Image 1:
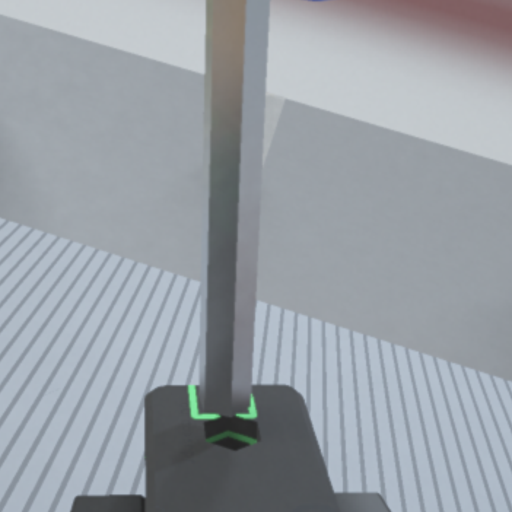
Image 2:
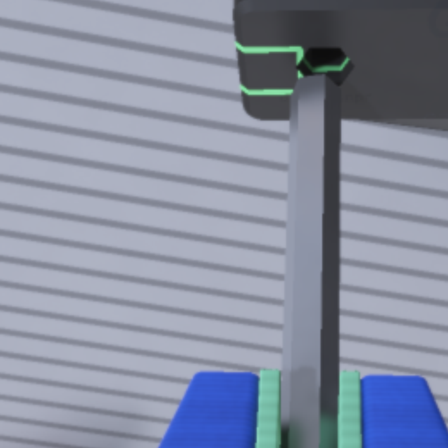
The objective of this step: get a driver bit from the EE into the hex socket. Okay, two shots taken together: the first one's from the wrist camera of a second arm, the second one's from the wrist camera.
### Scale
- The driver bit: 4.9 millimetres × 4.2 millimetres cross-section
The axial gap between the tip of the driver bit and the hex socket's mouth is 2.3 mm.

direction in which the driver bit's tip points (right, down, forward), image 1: [0.01, 0.92, 0.39]
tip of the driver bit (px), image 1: (224, 404)
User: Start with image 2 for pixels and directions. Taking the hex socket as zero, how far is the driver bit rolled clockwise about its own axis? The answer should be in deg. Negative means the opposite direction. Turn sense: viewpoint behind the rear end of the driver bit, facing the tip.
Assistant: -8
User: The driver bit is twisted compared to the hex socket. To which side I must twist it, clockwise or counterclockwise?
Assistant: Clockwise
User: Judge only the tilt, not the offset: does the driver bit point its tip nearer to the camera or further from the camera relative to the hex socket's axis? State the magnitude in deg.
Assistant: 0 deg
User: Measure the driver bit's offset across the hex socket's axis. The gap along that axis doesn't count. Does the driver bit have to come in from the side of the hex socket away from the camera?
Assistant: Yes
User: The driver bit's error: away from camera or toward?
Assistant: Away from the camera.
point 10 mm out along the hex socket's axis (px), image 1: (235, 334)
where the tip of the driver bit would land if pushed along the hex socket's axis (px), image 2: (316, 72)
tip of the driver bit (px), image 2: (315, 89)
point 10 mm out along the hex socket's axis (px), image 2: (324, 145)
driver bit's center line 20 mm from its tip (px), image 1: (231, 195)
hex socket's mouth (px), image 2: (325, 66)
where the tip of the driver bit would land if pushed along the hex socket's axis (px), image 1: (223, 425)
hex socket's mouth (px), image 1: (232, 431)
